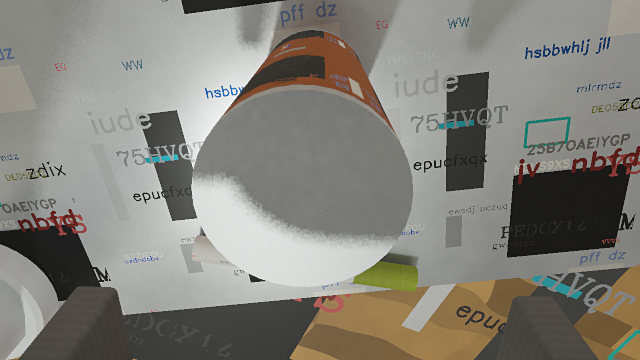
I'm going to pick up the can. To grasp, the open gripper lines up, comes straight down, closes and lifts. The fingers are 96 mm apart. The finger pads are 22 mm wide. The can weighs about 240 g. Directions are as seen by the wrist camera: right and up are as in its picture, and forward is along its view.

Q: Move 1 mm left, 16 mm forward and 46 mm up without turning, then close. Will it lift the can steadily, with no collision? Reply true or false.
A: true

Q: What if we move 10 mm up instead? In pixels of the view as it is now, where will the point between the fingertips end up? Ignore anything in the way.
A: [314, 288]
